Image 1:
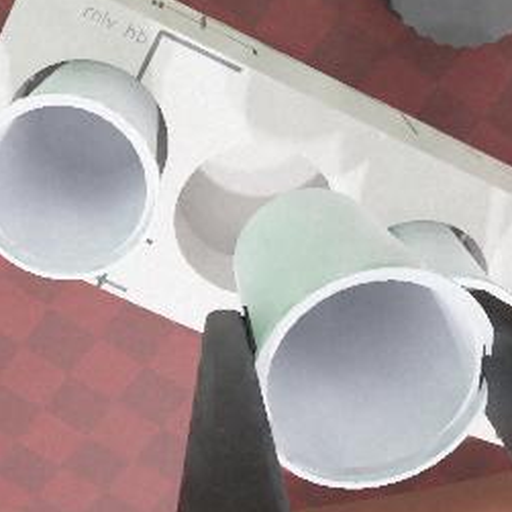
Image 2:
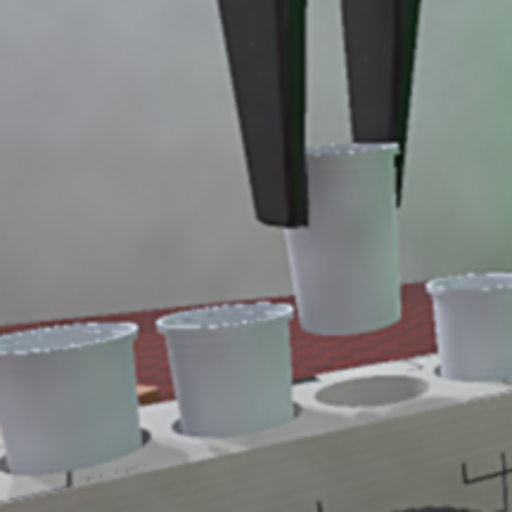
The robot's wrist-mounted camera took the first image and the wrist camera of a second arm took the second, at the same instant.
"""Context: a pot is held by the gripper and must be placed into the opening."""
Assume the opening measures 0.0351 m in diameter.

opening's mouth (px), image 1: [256, 222]
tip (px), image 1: [309, 260]
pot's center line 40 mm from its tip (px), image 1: [363, 359]
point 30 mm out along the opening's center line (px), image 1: [264, 285]
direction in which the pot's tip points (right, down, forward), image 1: [-0.10, -0.12, 0.99]
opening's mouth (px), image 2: [372, 390]
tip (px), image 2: [351, 319]
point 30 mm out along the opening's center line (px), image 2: [364, 292]
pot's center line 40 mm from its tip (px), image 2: [336, 179]
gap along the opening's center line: 24 mm
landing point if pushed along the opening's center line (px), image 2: [358, 398]
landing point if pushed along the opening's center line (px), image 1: [297, 212]

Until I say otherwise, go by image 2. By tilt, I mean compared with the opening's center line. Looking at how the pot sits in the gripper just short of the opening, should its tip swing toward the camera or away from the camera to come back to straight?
Its tip should swing 6° toward the camera.

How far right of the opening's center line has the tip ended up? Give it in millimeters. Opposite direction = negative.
-5

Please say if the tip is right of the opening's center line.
no

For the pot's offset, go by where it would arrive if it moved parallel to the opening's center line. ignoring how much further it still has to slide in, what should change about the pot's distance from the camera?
make it farther

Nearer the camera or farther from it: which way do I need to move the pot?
Farther from it.
